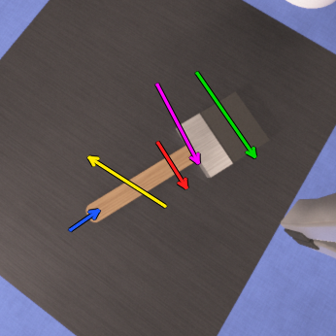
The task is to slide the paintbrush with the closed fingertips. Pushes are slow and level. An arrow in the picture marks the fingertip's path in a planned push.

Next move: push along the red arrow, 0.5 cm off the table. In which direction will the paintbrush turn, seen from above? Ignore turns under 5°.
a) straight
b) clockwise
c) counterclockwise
c

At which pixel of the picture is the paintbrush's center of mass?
[192, 152]

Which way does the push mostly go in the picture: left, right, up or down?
down
